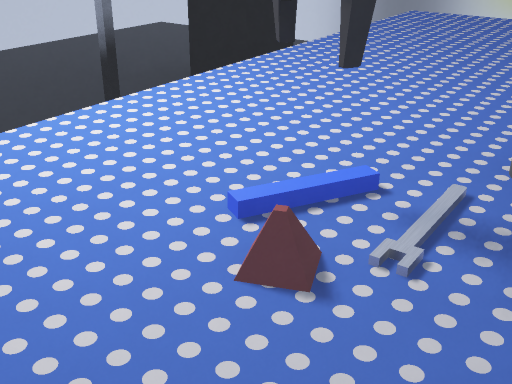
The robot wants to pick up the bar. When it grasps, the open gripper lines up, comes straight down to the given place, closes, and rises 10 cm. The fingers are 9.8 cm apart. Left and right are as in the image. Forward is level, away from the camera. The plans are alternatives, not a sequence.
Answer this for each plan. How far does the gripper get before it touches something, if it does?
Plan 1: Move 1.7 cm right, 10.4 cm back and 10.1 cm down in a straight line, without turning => All the way
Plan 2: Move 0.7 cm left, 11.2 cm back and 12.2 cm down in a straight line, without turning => All the way
